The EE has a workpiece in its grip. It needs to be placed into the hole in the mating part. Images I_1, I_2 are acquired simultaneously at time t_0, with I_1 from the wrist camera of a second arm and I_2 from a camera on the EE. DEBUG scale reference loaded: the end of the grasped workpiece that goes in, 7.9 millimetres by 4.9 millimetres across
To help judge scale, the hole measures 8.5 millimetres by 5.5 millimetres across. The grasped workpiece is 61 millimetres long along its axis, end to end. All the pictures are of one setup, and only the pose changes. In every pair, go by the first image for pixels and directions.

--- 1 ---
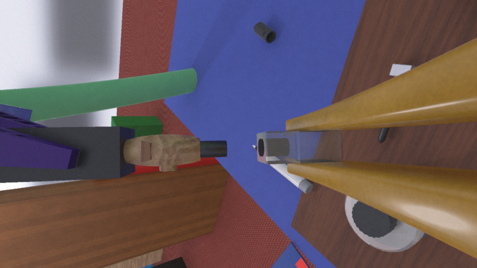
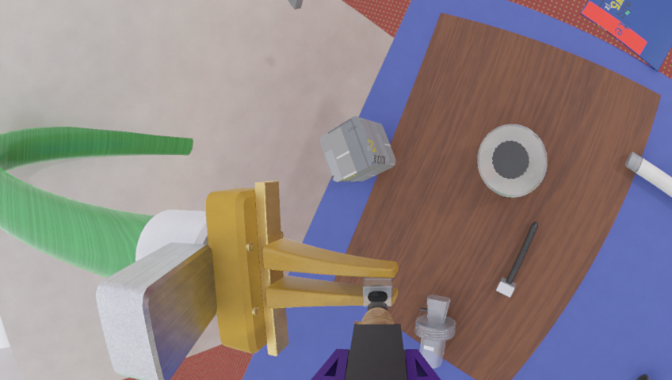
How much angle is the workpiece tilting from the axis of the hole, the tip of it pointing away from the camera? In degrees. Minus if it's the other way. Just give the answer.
0
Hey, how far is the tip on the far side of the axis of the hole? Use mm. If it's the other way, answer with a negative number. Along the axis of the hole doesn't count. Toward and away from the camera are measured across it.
0.0
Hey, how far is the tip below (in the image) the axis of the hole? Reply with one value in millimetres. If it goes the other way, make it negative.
0.0

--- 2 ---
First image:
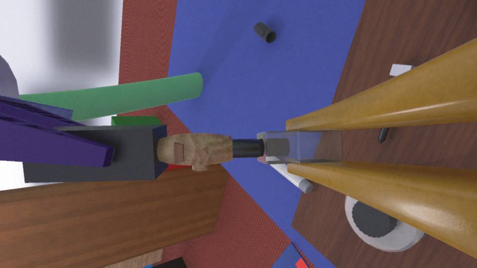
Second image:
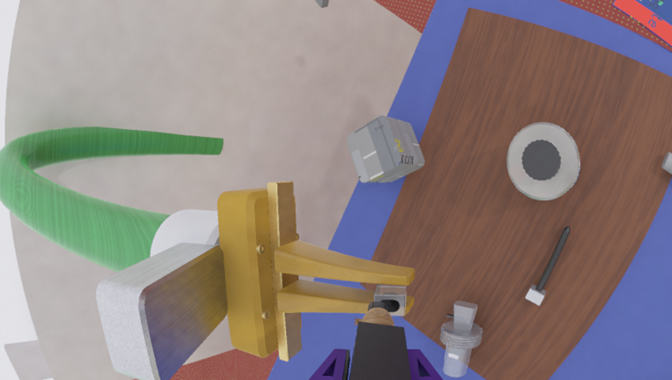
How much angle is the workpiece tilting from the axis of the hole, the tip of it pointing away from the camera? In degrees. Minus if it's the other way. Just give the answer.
-6
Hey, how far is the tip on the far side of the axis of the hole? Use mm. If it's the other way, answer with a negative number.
-4.2
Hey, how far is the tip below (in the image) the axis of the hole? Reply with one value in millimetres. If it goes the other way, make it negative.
0.0

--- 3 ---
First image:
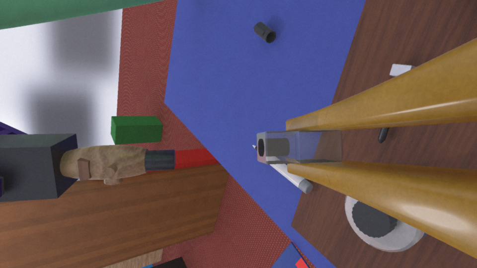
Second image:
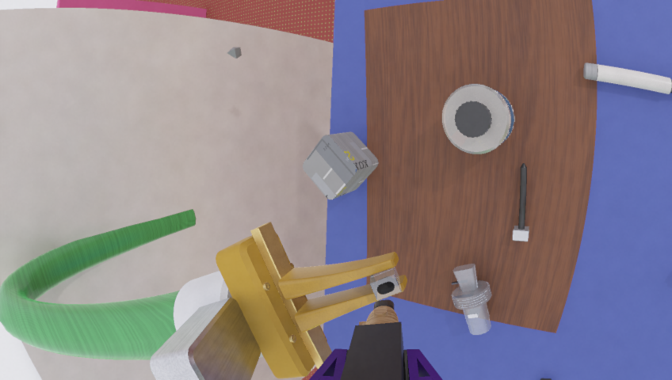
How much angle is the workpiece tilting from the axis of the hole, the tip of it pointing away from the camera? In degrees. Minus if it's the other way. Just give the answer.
3
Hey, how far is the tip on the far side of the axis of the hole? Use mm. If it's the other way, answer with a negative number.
-0.1
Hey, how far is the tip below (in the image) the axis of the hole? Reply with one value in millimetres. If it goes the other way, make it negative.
2.8

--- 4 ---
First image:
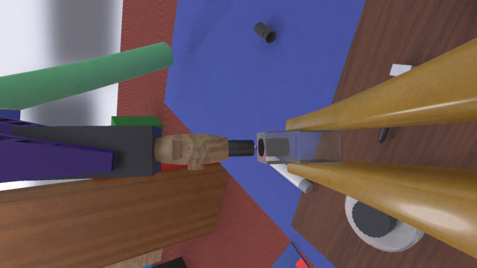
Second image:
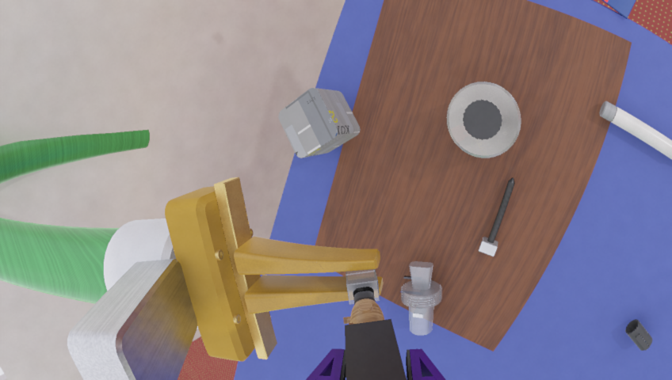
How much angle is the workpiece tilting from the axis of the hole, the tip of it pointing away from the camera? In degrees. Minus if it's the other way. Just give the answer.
0
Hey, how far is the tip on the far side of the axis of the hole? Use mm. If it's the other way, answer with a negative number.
0.0
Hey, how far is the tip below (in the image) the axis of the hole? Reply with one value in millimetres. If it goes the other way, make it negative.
0.0
